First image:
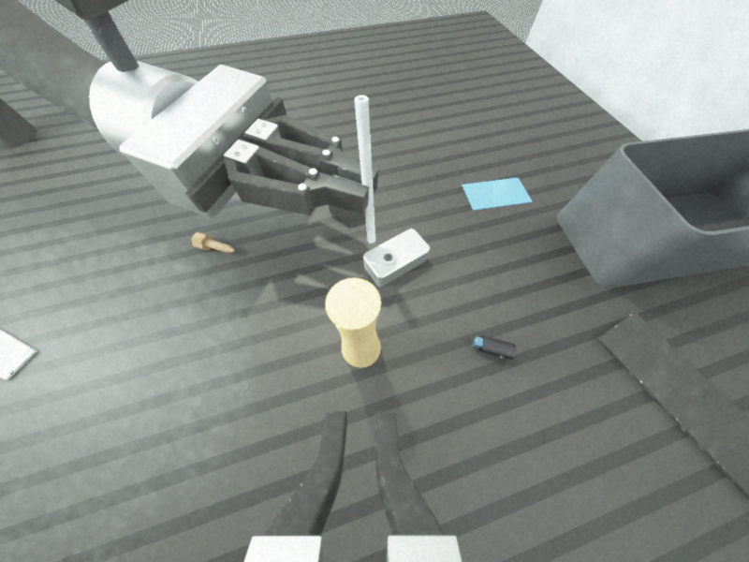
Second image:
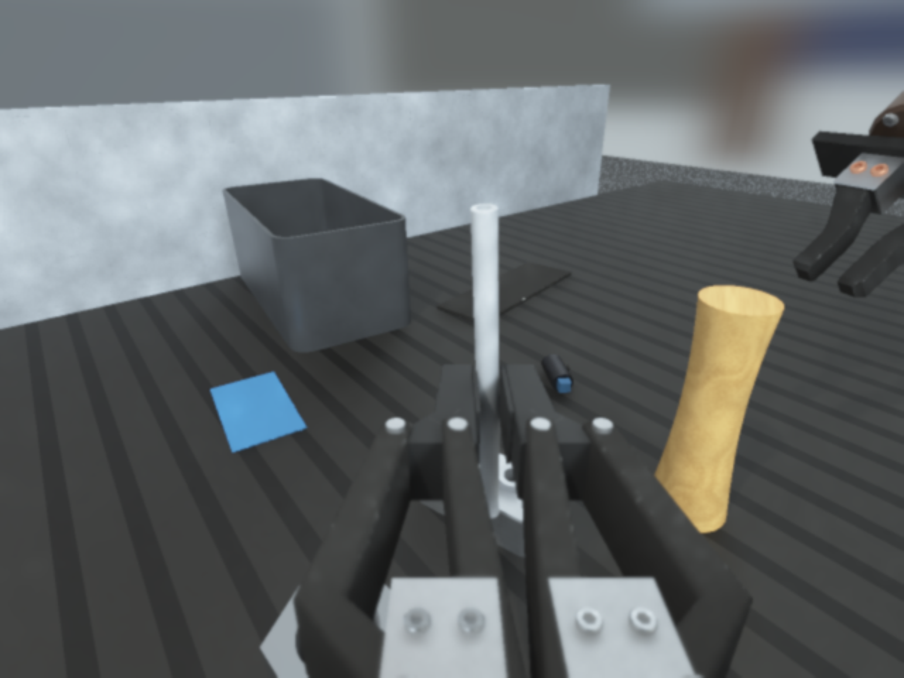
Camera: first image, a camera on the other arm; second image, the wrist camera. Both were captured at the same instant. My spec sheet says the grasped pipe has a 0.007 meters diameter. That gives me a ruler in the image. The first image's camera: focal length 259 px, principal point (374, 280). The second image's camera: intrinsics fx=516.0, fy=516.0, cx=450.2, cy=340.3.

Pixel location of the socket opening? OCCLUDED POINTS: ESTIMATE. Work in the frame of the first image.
(388, 257)
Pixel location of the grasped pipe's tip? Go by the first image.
(371, 240)
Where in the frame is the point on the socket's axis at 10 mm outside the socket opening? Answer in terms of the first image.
(388, 250)
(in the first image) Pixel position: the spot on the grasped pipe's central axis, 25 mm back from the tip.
(370, 220)
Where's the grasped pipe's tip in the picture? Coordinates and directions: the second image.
(490, 510)
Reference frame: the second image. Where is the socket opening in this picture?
(513, 475)
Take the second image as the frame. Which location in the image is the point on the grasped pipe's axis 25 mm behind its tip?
(489, 460)
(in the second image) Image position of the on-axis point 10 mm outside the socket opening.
(514, 455)
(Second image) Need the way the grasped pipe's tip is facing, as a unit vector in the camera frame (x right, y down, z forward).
[0.05, 0.86, 0.51]
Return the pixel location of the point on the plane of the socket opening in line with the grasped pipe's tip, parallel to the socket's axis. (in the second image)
(490, 512)
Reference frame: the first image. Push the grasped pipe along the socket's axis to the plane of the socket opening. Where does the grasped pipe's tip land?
(371, 240)
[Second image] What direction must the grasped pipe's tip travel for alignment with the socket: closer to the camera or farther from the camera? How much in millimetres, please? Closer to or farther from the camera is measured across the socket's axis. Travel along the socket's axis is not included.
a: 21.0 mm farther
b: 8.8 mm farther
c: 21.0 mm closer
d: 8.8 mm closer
a
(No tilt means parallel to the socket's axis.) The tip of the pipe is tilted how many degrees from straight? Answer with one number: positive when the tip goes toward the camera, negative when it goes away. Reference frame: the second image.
-3.7°
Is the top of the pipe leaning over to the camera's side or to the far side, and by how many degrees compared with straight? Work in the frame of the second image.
To the camera's side, 3.7 degrees.
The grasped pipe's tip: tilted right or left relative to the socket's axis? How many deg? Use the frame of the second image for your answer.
1.8° right
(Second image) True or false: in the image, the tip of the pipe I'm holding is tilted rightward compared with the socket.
True
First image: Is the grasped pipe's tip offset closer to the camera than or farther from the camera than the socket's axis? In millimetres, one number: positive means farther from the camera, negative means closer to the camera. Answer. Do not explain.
16.7
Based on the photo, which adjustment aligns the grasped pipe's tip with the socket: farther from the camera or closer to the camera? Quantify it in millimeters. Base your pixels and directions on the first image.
16.7 mm closer
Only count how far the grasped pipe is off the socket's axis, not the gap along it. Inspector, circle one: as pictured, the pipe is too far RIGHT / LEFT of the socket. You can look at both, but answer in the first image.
Left
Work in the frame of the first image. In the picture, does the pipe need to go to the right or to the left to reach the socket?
It needs to go to the right.
